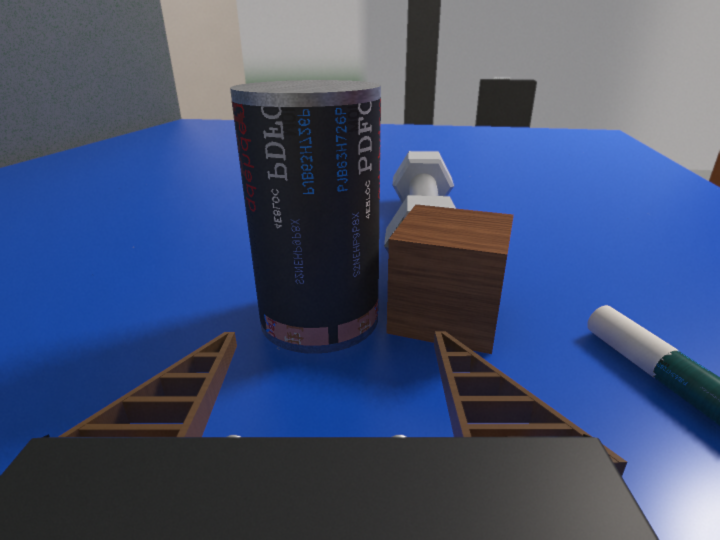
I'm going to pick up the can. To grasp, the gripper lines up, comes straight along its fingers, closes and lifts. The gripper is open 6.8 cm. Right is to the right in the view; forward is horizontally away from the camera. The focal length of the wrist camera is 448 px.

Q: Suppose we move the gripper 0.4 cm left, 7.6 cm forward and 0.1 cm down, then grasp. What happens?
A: A finger hits the can on the way in.

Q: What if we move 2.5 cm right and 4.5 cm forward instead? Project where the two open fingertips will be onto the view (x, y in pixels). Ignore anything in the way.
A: (319, 276) and (476, 276)

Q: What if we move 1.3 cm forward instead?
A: (244, 318) and (429, 317)

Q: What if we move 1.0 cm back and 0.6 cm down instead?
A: (230, 373) and (437, 372)
